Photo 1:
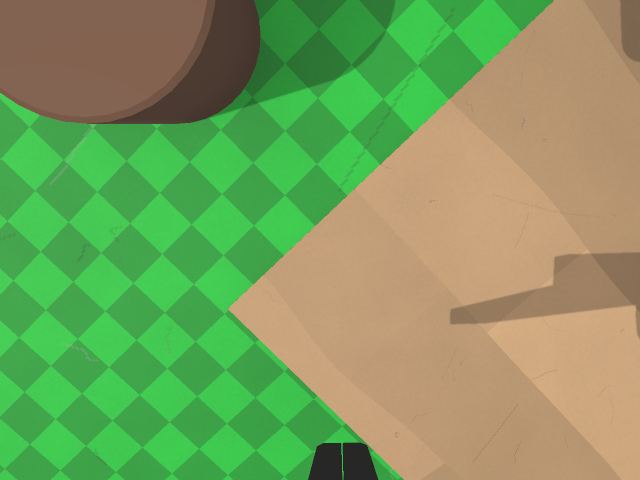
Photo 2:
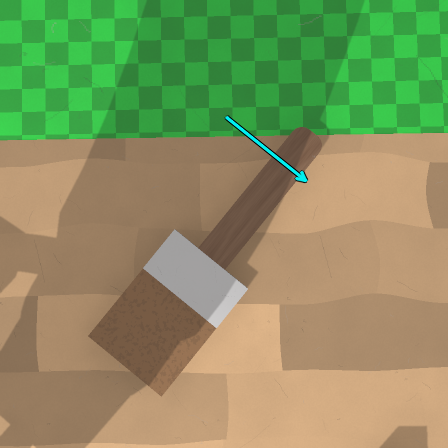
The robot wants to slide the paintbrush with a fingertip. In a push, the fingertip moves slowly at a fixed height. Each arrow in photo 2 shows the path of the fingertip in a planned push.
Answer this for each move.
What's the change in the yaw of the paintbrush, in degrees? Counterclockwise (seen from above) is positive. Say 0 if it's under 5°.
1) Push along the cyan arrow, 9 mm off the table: -14
